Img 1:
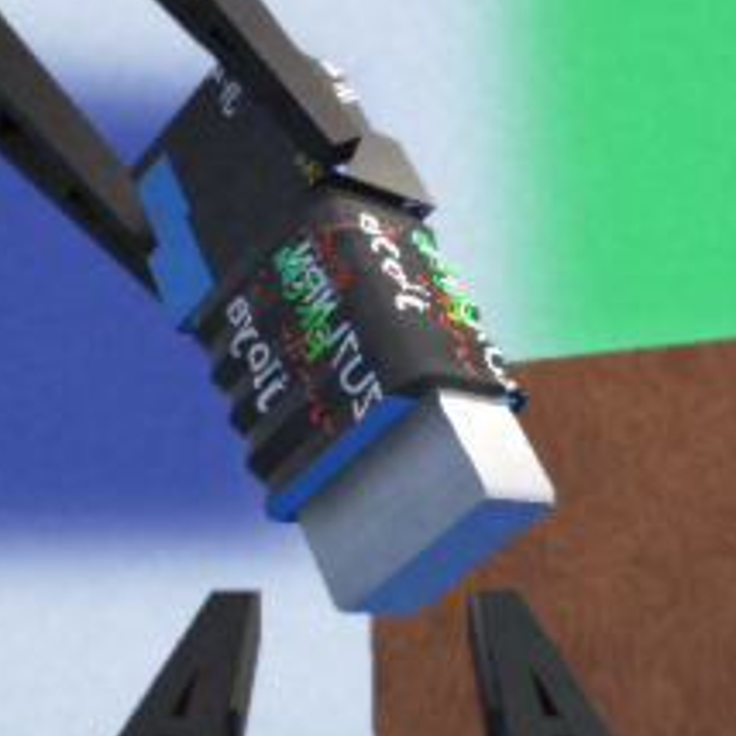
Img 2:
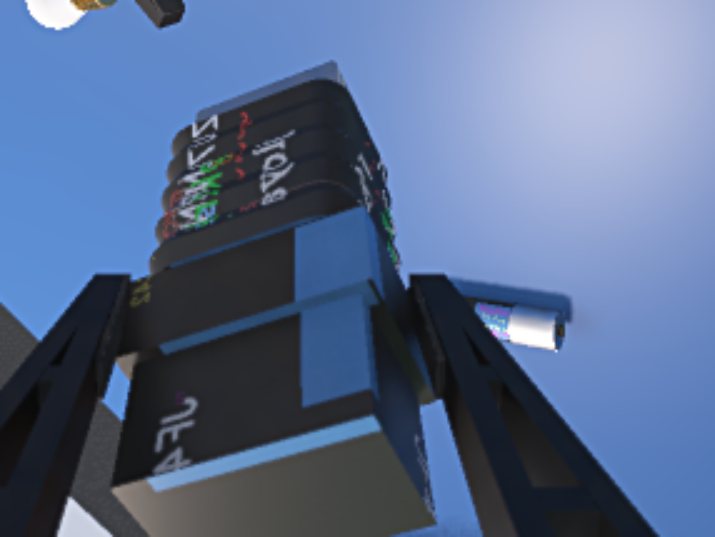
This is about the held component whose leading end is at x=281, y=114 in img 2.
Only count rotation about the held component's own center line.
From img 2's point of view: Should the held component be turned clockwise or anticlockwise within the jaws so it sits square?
Clockwise
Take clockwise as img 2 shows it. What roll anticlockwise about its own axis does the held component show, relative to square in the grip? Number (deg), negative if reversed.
24
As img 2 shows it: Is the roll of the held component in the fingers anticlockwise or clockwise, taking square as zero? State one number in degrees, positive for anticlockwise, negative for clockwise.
24
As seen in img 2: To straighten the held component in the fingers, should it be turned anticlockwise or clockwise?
Clockwise
